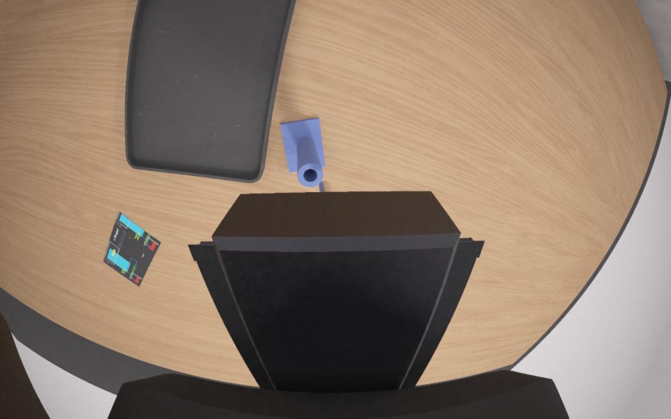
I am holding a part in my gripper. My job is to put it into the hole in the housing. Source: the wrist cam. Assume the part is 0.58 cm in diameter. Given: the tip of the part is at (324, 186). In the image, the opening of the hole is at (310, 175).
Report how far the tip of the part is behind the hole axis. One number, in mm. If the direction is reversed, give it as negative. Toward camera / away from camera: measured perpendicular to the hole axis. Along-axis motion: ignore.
2.1
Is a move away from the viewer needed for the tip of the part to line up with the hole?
No
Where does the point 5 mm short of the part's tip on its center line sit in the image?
(325, 190)
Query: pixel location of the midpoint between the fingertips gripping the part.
(336, 253)
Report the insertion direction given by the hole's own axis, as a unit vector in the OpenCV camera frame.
[-0.13, -0.48, 0.87]
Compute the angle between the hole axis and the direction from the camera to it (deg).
21°
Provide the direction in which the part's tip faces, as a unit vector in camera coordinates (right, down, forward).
[-0.13, -0.48, 0.87]
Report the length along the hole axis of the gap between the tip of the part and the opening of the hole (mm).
12.0 mm
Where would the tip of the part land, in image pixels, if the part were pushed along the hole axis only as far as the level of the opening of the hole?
(322, 176)
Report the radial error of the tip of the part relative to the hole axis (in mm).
6.1 mm
